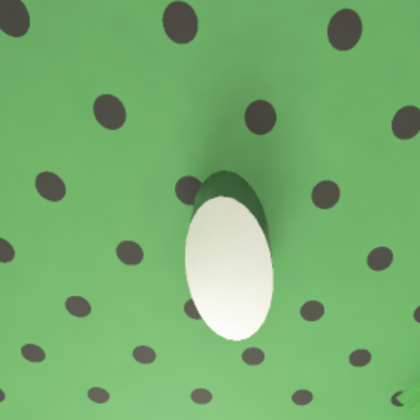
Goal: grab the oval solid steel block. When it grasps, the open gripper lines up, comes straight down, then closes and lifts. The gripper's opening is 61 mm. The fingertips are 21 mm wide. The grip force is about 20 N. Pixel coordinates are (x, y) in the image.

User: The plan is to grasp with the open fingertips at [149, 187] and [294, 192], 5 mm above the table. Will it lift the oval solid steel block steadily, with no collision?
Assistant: Yes
